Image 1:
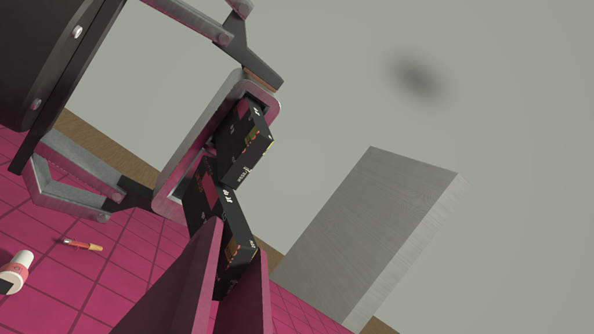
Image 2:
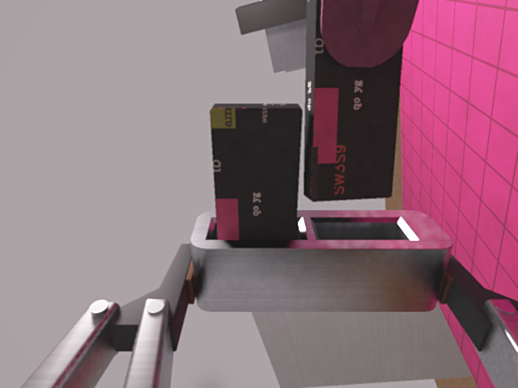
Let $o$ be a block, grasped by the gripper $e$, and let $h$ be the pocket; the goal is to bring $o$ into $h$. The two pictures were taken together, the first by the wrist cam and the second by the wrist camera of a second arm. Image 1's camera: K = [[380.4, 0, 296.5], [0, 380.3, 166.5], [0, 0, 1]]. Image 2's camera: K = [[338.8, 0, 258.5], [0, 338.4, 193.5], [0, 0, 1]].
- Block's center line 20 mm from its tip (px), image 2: x=349, y=129
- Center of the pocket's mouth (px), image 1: x=197, y=180
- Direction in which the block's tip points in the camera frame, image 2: [0.01, 0.98, 0.22]
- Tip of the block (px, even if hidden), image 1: x=200, y=179
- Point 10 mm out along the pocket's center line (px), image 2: x=365, y=199
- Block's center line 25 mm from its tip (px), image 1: x=211, y=214
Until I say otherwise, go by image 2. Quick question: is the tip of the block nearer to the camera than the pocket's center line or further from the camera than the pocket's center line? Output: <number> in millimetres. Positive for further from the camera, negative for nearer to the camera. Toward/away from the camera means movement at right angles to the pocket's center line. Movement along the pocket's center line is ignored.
-4
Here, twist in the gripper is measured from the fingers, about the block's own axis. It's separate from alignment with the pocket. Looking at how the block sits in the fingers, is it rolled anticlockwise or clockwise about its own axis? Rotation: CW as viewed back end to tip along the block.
Anticlockwise
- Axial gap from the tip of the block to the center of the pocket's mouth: 12 mm
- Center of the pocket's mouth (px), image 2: x=361, y=227
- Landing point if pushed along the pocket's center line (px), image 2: x=342, y=231
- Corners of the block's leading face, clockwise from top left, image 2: x=305, y=196, x=377, y=193, x=388, y=197, x=312, y=202
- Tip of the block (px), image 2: x=346, y=197
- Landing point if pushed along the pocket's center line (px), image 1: x=200, y=167
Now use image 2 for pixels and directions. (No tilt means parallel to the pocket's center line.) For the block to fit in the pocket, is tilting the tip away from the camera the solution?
Yes
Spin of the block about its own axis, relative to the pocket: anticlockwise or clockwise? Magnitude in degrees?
Anticlockwise, 10°
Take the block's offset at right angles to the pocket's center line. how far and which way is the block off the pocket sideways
5 mm left
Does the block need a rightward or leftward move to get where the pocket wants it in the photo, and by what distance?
Rightward, 5 mm
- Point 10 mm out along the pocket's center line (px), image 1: x=197, y=190
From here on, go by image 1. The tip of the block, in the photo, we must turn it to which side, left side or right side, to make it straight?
right
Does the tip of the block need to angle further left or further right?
Further right
